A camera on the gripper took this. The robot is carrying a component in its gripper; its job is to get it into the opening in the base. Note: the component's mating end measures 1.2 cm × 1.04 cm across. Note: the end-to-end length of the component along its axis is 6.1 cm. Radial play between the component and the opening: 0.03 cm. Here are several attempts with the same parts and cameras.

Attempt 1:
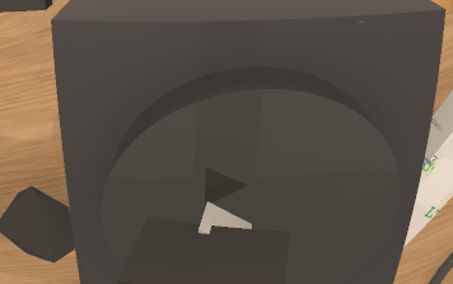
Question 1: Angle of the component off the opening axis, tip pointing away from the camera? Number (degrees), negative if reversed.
-2.0
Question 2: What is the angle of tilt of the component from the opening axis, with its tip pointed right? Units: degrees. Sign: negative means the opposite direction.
+11.3
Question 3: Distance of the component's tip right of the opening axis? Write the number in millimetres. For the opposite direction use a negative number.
+0.1
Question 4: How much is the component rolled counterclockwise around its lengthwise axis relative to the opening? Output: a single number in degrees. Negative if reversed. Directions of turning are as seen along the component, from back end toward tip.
0.0
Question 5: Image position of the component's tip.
(222, 221)

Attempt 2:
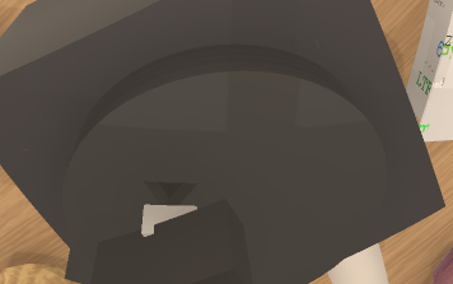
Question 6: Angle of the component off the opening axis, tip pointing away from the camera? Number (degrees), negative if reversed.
+0.1
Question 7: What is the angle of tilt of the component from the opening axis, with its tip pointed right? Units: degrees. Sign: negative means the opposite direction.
-0.1
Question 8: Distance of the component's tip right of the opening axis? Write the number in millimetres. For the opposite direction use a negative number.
0.0
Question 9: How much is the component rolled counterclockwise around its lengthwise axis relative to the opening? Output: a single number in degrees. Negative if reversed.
0.0
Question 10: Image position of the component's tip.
(169, 215)

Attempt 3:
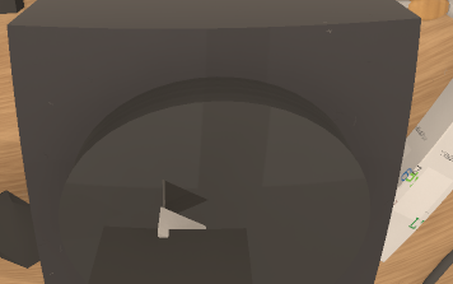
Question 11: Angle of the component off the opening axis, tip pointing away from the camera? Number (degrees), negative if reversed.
0.0
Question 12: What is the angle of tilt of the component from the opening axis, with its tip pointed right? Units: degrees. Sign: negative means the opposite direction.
0.0
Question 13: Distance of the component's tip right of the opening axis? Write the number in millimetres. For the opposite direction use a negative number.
0.0
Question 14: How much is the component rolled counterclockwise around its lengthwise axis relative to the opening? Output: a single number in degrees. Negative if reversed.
0.0
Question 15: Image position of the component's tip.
(176, 225)
